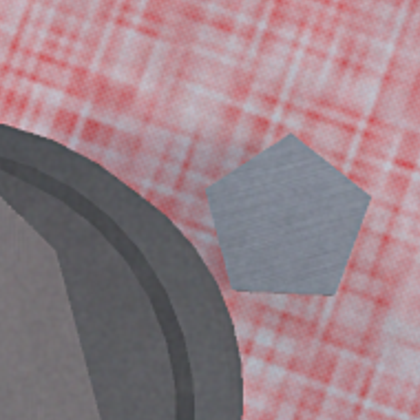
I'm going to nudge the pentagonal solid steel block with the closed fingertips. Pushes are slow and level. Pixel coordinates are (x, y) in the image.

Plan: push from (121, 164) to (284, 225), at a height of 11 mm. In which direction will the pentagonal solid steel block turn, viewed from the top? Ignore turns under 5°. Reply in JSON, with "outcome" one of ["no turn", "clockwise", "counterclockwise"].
{"outcome": "no turn"}
